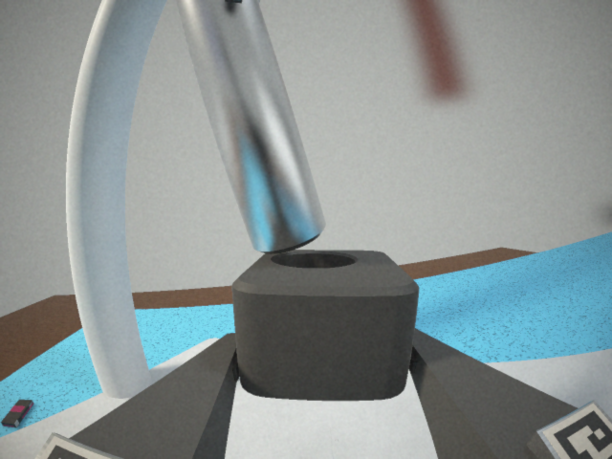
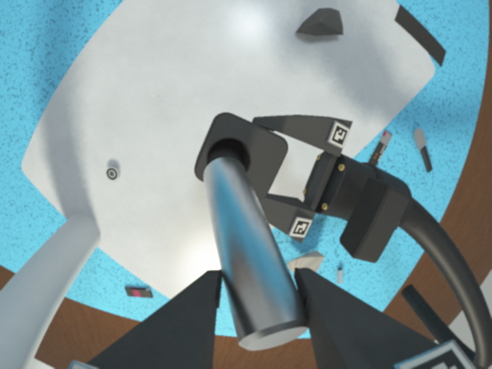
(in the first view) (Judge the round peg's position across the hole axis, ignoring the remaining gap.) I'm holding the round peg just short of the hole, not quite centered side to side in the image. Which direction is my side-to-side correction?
Rightward.

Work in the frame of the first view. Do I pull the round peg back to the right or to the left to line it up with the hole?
right

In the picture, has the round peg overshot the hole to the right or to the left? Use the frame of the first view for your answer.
It has overshot to the left.

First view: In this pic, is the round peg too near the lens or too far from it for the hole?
Too far

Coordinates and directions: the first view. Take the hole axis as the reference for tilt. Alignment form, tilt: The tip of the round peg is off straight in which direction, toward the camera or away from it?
The tip is off straight by 13° away from the camera.

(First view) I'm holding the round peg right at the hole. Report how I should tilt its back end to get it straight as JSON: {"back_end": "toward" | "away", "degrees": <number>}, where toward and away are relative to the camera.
{"back_end": "away", "degrees": 13}

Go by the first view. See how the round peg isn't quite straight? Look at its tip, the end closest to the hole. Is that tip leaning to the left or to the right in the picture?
Right

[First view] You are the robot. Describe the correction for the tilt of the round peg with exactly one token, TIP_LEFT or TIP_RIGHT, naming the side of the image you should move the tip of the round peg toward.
TIP_LEFT

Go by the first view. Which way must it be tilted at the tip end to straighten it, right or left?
left
